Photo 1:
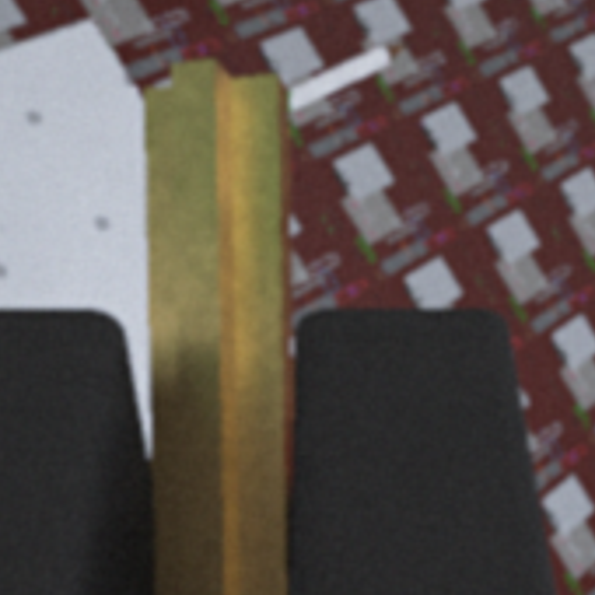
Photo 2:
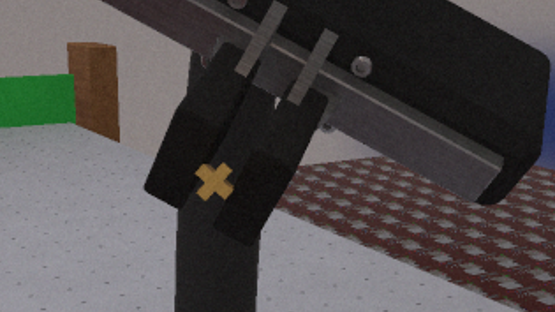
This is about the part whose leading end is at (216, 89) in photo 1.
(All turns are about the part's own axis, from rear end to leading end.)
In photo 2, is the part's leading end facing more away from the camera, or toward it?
Toward

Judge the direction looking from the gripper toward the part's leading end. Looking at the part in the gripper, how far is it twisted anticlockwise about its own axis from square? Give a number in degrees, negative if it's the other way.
13

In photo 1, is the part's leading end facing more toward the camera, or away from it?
Away
